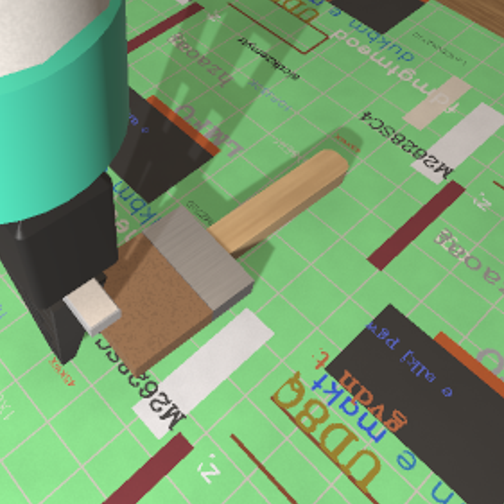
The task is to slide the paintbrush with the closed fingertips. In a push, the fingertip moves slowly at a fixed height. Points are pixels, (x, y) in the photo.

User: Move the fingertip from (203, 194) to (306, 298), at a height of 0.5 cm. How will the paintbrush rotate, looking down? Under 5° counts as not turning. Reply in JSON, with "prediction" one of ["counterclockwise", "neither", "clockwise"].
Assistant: {"prediction": "clockwise"}
